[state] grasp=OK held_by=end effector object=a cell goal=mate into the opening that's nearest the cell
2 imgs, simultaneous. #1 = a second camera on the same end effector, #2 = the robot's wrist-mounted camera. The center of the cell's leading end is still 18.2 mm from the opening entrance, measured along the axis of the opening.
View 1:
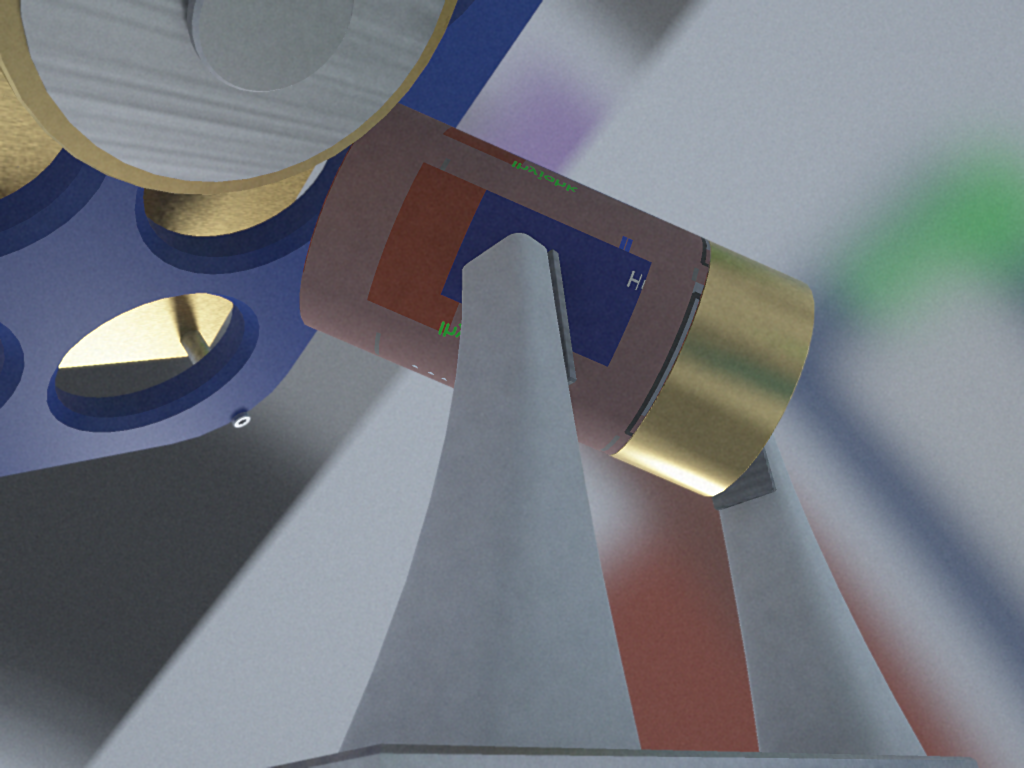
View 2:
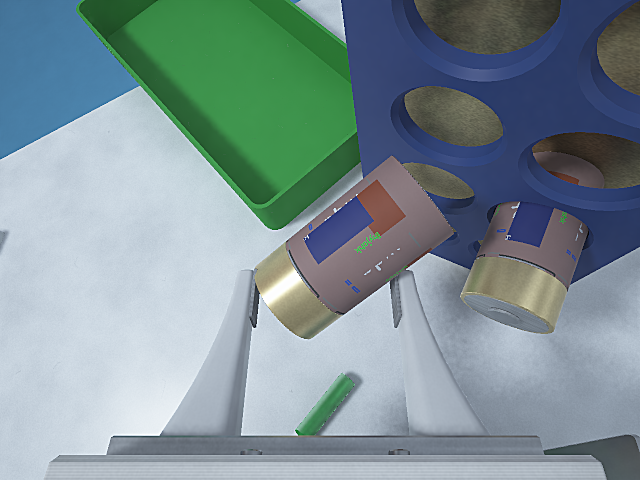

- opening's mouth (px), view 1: (261, 186)
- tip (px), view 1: (352, 216)
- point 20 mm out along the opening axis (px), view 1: (327, 279)
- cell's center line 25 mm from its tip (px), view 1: (516, 288)
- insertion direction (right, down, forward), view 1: [-0.58, -0.76, 0.29]
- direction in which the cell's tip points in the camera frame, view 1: [-0.92, -0.39, -0.04]
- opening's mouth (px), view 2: (445, 130)
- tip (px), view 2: (423, 193)
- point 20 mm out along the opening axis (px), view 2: (421, 182)
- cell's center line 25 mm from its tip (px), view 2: (363, 239)
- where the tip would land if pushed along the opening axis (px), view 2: (443, 149)
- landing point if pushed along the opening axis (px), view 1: (287, 130)
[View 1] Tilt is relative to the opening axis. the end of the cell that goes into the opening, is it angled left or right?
left
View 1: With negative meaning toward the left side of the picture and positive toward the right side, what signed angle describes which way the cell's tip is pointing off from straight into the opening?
-31°
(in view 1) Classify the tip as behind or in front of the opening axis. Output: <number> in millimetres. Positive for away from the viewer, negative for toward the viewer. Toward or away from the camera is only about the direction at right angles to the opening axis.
-6.9
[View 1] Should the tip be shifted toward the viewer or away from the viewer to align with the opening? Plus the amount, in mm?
6.9 mm away
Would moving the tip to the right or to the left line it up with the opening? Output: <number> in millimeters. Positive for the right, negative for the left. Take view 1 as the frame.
-8.2
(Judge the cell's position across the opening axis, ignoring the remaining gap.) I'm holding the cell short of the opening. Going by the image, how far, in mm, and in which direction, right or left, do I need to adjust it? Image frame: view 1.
8.2 mm, left
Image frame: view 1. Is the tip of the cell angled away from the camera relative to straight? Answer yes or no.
no
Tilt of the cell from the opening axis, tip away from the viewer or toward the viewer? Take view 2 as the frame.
toward
